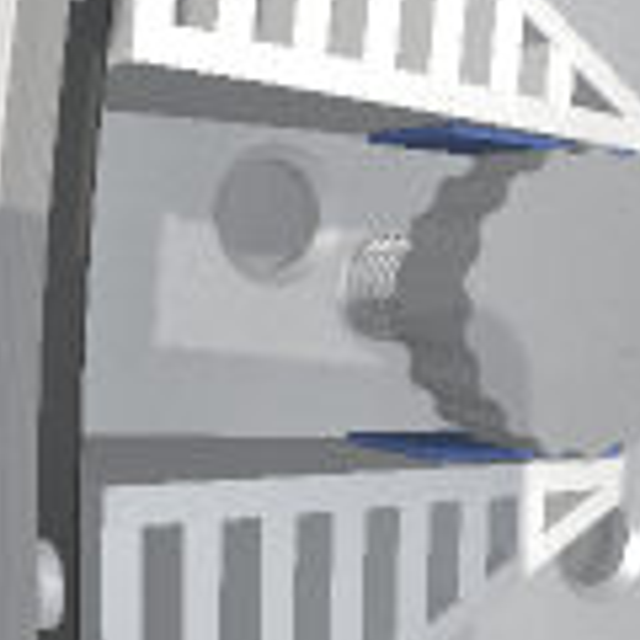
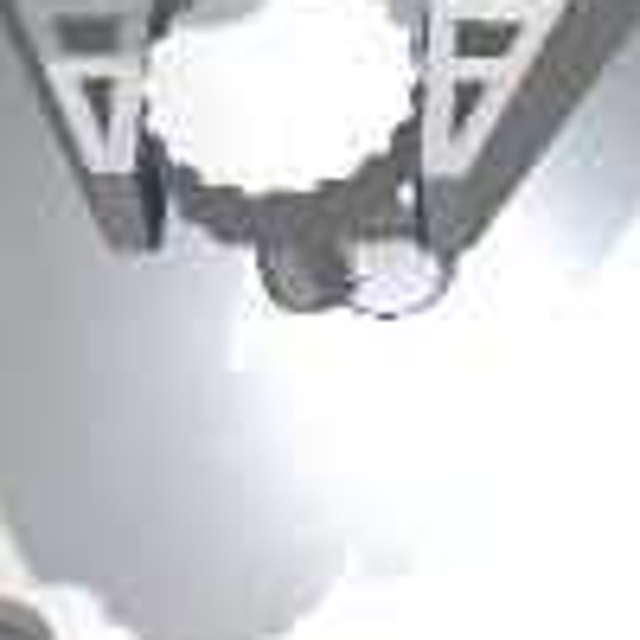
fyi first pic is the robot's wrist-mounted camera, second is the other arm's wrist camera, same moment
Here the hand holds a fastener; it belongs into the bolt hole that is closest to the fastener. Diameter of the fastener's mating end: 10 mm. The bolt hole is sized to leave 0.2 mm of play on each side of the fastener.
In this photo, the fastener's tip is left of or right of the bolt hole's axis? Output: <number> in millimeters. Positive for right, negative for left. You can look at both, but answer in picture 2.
-8
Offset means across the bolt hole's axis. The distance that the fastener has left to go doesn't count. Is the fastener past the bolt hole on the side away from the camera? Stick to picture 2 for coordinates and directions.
No
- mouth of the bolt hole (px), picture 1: (279,214)
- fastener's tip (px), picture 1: (381,287)
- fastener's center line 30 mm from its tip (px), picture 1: (581,302)
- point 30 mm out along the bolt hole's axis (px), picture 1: (450,210)
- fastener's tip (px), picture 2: (311,274)
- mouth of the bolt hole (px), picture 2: (389,259)
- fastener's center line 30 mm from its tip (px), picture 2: (281,91)
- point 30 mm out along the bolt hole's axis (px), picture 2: (367,82)
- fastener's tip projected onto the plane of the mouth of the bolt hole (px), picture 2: (319,320)
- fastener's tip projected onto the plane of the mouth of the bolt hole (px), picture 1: (338,284)
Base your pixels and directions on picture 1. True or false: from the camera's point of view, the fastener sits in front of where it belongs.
False
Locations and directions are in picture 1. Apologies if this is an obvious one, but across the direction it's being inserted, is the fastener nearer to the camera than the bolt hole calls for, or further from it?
further
